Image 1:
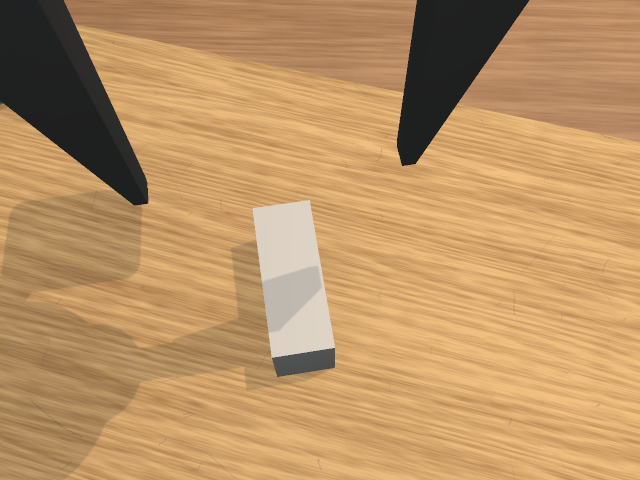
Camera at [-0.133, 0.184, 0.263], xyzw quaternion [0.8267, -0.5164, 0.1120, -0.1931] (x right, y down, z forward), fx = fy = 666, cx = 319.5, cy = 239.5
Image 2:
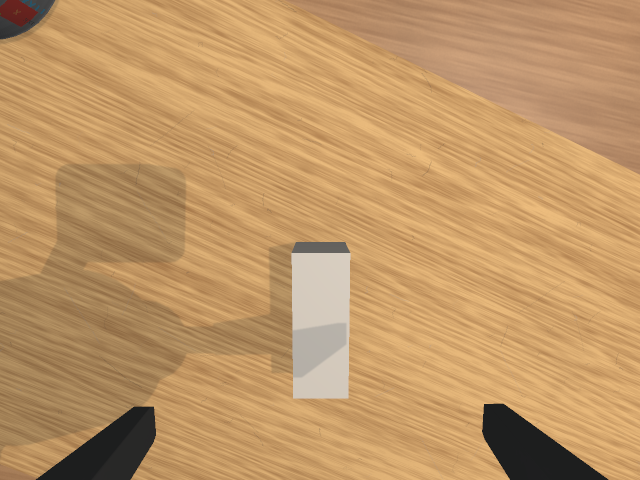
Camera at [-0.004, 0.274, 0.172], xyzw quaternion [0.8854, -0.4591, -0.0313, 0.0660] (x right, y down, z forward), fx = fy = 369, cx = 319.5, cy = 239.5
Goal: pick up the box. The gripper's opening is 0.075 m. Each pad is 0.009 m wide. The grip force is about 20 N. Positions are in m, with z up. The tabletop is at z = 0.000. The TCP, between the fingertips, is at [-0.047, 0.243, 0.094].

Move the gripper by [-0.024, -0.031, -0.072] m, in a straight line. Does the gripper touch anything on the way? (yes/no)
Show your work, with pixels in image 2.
Path of the gripper's tip: [319, 419] to [345, 395]
Height above the table: 0.094 m to 0.023 m
Nothing is in the way.
Answer: no

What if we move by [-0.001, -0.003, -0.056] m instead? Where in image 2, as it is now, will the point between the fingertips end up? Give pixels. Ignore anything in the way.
[324, 332]
